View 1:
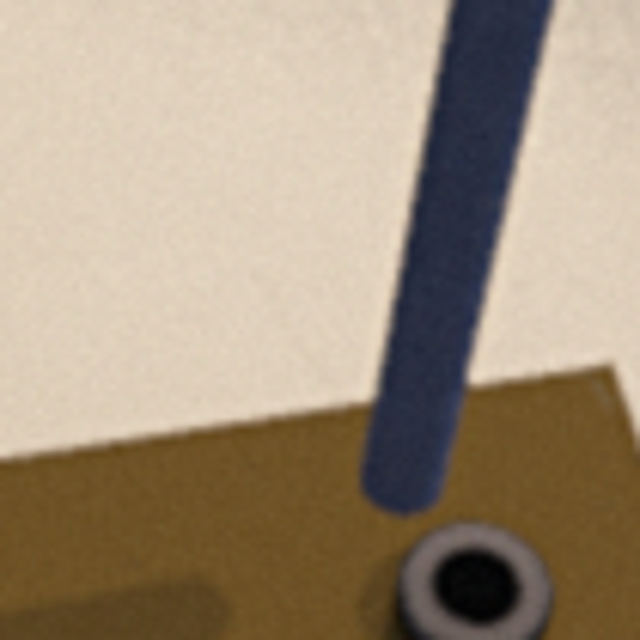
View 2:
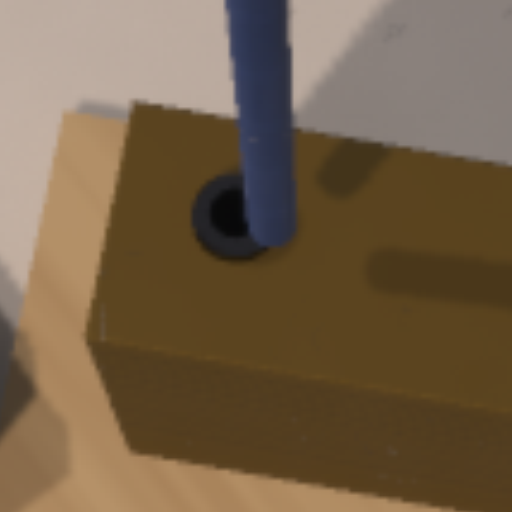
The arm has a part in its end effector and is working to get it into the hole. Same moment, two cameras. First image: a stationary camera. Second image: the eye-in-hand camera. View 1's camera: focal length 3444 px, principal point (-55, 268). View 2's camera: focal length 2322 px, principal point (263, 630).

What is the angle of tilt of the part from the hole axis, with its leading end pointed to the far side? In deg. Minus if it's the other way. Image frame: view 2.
0
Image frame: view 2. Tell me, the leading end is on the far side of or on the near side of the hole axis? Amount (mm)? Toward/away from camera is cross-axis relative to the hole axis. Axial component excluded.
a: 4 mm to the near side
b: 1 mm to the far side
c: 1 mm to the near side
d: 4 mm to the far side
a
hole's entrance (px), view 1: (476, 586)
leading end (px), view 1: (401, 479)
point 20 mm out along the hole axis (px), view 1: (521, 413)
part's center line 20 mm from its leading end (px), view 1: (440, 291)
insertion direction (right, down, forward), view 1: [0.00, 0.56, 0.83]
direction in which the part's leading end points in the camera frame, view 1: [0.00, 0.56, 0.83]
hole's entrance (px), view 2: (235, 213)
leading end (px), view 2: (272, 224)
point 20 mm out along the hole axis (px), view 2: (227, 149)
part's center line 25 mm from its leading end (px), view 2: (266, 140)
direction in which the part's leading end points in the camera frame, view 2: [0.03, 0.13, 0.99]
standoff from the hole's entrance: 9 mm
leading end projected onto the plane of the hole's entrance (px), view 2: (274, 249)
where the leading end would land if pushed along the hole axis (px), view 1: (385, 552)
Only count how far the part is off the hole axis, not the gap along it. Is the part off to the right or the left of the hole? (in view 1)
It's off to the left.
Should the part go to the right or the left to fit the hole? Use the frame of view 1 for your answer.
It should go to the right.
